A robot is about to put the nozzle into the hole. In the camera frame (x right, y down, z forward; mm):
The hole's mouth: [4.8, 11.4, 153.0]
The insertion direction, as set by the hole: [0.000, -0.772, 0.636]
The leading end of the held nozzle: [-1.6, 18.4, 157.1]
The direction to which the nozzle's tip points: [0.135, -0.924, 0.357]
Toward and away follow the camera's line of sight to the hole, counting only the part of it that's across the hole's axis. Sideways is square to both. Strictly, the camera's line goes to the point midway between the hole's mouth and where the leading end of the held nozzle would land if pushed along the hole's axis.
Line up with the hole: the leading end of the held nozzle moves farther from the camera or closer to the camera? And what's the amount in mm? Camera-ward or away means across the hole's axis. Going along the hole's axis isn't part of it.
Closer, 7.5 mm

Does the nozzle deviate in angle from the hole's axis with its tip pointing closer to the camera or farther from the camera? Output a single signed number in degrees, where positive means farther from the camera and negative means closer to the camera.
-18

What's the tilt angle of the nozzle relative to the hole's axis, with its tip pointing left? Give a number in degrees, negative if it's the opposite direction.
-8

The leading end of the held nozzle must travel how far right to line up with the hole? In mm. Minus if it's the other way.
+6.4
